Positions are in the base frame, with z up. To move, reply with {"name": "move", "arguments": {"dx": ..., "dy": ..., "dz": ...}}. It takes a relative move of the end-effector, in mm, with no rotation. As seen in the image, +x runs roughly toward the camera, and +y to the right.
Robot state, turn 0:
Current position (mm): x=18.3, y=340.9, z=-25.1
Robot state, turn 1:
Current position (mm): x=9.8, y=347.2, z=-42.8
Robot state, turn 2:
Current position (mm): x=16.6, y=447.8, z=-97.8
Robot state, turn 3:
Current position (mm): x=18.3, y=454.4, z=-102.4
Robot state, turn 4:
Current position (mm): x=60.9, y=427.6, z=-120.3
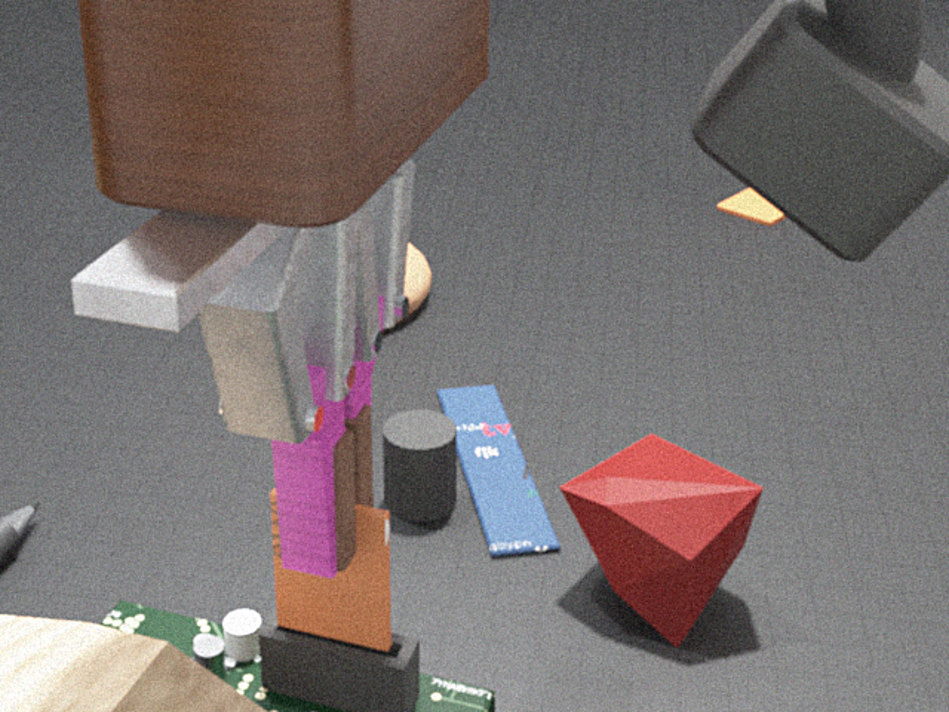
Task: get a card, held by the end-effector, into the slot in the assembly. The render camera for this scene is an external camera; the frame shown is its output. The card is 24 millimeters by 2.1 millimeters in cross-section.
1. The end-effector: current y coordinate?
427.6
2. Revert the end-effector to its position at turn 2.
{"name": "move", "arguments": {"dx": -44.3, "dy": 20.2, "dz": 22.5}}
